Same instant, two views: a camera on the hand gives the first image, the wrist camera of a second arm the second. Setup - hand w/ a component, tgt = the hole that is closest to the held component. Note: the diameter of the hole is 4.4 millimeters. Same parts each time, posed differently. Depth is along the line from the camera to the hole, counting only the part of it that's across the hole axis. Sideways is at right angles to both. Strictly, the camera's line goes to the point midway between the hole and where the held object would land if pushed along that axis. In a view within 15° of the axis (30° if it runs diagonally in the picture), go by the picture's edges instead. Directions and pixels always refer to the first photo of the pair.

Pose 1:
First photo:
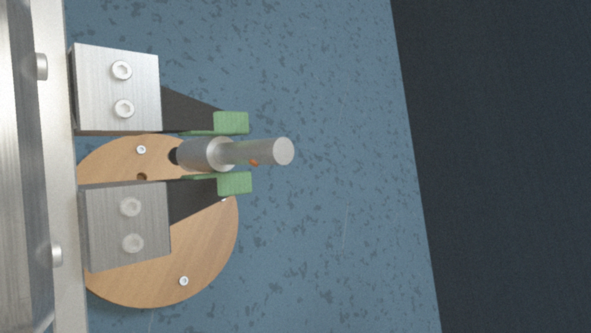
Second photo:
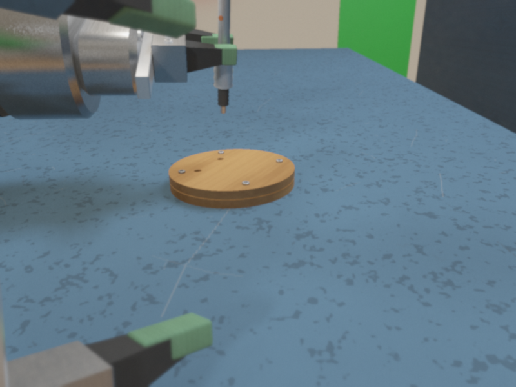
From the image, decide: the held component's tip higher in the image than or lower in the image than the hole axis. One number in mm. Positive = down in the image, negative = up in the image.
-0.9
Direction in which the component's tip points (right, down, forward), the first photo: [-0.67, 0.00, 0.74]
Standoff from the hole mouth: 30.5 mm

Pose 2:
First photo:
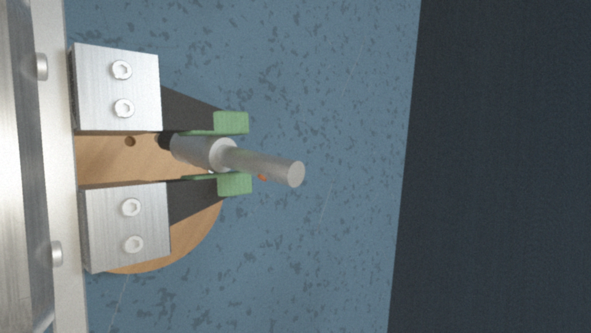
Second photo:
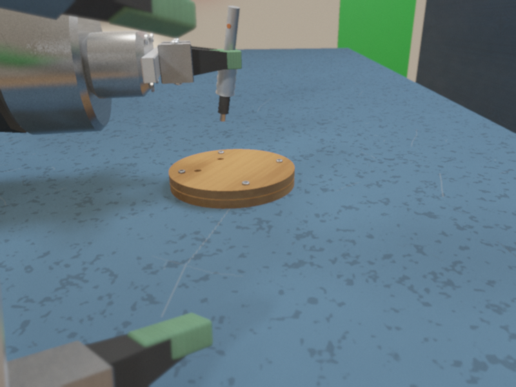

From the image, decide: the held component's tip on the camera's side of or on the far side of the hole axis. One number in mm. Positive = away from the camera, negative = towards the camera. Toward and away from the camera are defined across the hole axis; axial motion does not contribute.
2.4
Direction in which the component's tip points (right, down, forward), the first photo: [-0.76, -0.19, 0.62]
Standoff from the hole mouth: 25.2 mm

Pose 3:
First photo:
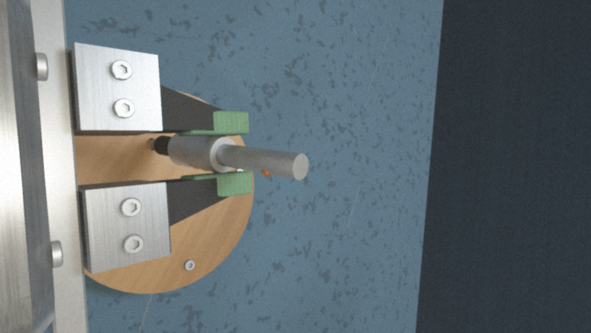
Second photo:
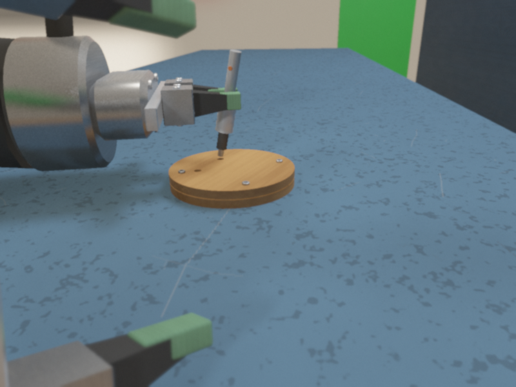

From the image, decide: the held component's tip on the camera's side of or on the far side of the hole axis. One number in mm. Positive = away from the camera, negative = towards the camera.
0.0
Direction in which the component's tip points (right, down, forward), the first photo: [-0.79, -0.12, 0.60]
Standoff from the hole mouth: 2.2 mm

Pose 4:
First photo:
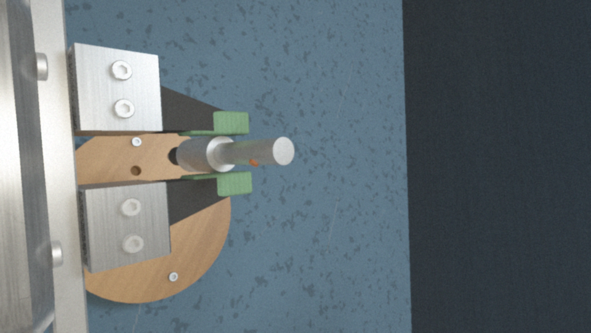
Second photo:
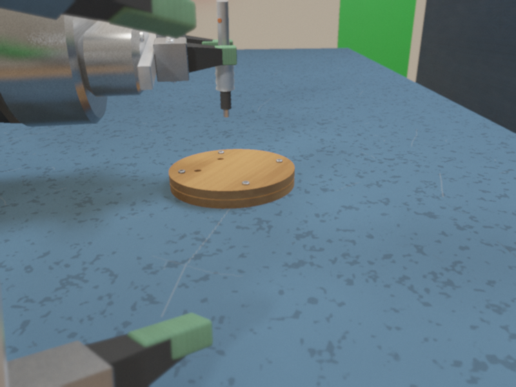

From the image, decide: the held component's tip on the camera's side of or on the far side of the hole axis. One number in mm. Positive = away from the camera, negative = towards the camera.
5.4
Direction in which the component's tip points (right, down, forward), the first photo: [-0.67, 0.00, 0.74]
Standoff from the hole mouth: 27.3 mm

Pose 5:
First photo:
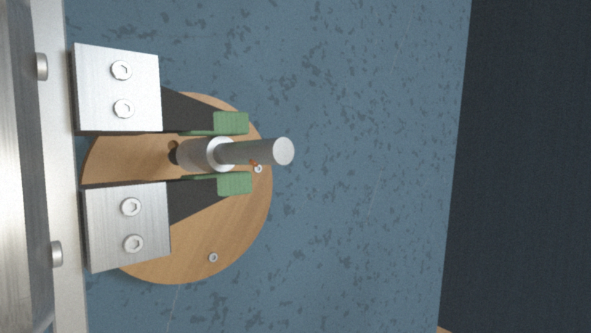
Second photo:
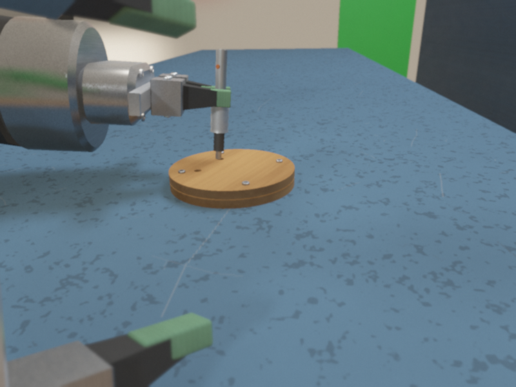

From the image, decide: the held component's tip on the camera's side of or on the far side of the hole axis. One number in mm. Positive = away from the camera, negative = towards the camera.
-1.0
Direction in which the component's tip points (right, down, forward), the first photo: [-0.67, 0.00, 0.74]
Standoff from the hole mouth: 1.5 mm

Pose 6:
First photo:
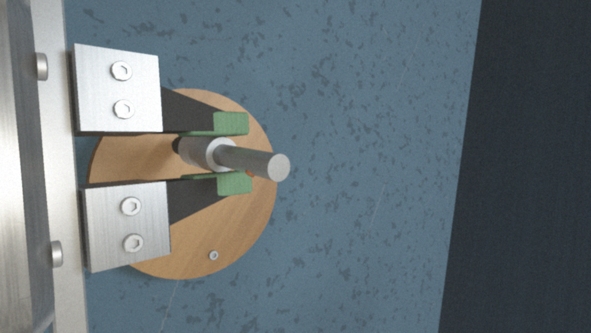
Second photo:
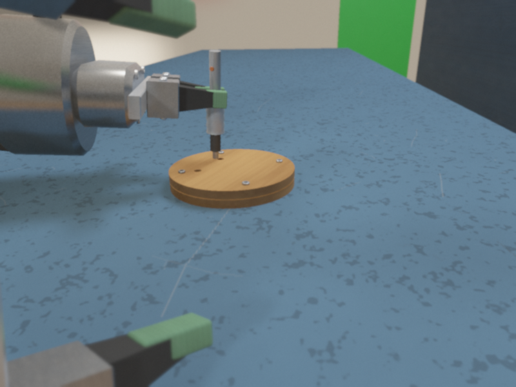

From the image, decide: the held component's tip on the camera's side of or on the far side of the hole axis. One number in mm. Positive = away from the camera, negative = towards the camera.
-3.4
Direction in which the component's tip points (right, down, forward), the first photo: [-0.64, -0.13, 0.76]
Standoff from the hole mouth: 1.4 mm
